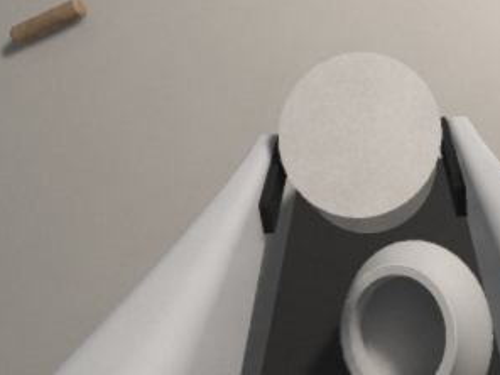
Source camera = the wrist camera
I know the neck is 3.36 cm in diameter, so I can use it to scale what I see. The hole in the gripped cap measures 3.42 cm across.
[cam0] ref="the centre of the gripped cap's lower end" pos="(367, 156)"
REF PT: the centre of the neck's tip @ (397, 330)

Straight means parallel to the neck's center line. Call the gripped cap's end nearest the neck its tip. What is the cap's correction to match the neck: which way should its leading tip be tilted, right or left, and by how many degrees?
Right, 6 degrees
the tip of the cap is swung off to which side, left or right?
left
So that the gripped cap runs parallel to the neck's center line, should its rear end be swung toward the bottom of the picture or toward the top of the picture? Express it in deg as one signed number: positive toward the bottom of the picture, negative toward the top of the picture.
0
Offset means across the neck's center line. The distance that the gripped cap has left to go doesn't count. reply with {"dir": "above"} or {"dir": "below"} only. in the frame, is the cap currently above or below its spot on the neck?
{"dir": "above"}
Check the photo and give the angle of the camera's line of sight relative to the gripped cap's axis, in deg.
14°
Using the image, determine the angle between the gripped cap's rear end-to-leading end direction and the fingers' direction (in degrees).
49°
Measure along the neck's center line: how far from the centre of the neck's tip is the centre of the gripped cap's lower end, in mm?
Hard to tell when looking along the axis: about 18 to 37 mm. A look from the side would settle it.
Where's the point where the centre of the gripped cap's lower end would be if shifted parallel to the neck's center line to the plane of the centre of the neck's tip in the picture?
(385, 181)
